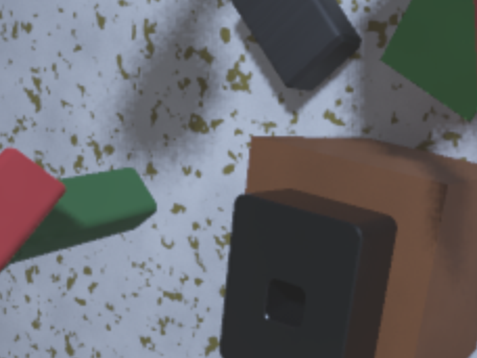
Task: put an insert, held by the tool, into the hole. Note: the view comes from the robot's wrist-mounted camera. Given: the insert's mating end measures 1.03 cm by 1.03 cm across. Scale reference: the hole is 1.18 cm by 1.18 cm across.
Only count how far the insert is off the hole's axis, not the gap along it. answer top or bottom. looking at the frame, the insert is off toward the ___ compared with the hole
top
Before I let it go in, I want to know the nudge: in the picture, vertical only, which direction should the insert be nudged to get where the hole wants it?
Down
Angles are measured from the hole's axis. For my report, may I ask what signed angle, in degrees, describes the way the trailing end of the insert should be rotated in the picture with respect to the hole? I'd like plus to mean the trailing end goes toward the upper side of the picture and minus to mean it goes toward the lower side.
+5.3°
